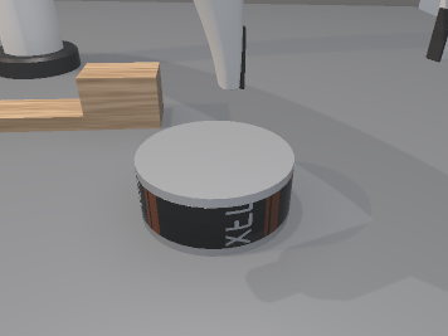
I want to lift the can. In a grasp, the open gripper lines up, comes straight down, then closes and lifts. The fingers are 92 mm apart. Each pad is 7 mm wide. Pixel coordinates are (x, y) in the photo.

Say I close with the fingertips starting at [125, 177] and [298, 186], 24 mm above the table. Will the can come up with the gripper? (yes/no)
yes
